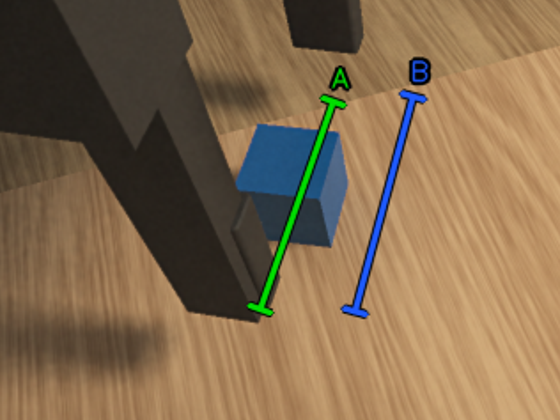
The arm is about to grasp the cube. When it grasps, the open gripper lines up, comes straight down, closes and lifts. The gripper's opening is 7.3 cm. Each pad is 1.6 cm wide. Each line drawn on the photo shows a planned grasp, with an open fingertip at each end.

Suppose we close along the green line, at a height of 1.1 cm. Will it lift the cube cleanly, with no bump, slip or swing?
Yes.
